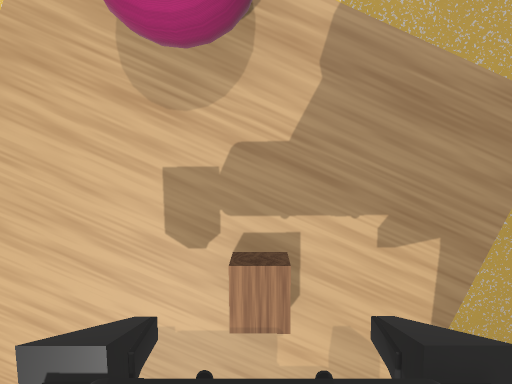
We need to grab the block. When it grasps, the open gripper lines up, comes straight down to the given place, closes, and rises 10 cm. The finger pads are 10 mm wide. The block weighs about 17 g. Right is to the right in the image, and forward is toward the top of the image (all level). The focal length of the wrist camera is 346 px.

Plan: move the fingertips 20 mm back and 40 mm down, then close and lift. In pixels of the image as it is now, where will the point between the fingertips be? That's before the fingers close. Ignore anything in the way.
(262, 326)

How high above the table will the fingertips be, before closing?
14 mm

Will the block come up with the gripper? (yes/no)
yes

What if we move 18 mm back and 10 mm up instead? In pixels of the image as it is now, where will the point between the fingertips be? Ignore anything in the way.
(263, 382)

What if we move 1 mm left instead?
(262, 327)

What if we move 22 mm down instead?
(263, 305)

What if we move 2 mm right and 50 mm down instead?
(267, 283)
